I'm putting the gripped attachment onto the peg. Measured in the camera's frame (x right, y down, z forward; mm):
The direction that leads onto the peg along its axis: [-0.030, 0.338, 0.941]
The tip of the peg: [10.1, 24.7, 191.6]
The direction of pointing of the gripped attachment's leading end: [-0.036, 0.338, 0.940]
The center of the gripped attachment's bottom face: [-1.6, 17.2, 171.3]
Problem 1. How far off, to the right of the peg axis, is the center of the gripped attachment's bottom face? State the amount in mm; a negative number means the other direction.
-12.4

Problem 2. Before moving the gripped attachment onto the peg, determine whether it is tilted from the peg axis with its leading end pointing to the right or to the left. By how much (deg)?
0 degrees

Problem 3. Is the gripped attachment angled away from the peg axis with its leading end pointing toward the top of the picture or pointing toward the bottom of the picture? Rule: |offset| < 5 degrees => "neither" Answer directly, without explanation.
neither
